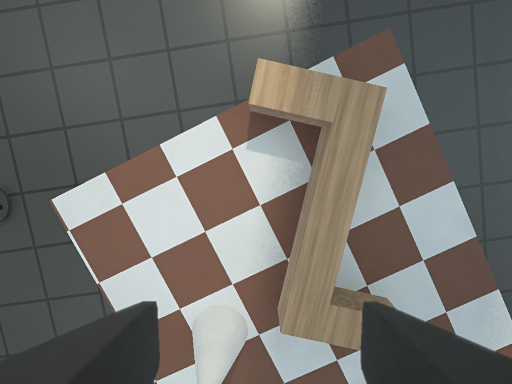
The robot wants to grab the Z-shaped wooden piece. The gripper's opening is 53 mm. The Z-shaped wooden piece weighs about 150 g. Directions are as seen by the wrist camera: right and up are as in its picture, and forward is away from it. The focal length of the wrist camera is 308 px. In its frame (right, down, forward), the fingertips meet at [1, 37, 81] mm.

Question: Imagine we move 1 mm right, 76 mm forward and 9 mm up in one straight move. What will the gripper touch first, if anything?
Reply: Nothing
